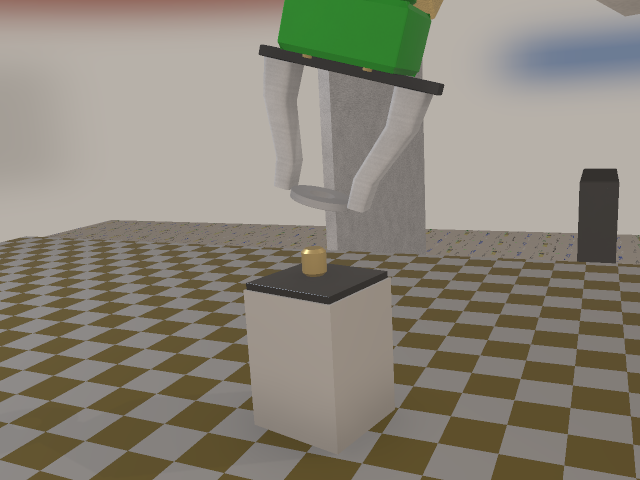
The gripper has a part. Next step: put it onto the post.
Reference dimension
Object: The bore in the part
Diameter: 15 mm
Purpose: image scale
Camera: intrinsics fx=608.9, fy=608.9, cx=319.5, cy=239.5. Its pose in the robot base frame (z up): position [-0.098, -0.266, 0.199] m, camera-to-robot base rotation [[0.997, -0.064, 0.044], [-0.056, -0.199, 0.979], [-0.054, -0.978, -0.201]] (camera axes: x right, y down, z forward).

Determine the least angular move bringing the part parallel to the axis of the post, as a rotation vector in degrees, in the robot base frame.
[-7, -14, 0]
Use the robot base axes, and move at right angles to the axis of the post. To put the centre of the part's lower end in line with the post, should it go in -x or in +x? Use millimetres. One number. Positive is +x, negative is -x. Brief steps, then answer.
Move right ≈ -5.8 mm, along [1.00, -0.04, 0.00]
Move away from the camera ≈ -15.2 mm, along [0.04, 1.00, 0.00]
x: -5.8 × 1.0 + -15.2 × 0.04 = -6.4 mm
Answer: -6.4
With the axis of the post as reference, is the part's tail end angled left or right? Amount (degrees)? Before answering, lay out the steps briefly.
Lower end at (320, 201)
10 mm back along its center line: (324, 185)
If it were straight, that would be at (319, 184)
The difference has a component of 4.3 px right
At about 1.73 px/mm, that's 4.3 / 1.73 = 2.5 mm
Its tail end leans asin(2.5 / 10) = 14° that way, so its lower end points left
Answer: 14° right
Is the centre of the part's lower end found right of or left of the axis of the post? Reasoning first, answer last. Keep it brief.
Lower end at (320, 201), post at (313, 247)
Gap along the axis ≈ 24.0 mm
Pushed straight on, it lands at (323, 241)
Its miss has a component of 10.0 px right
Scale that way ≈ 1.73 px/mm
Offset = 10.0 / 1.73 = 5.8 mm
Answer: Right
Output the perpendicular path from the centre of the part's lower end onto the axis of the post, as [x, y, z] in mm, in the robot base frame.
[-6.4, -14.9, 0.0]
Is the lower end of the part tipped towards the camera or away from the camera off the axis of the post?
Away
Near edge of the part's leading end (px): (320, 209)
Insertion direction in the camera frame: [0.05, 0.98, 0.20]
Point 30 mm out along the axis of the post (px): (310, 195)
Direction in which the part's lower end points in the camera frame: [-0.20, 0.93, 0.30]
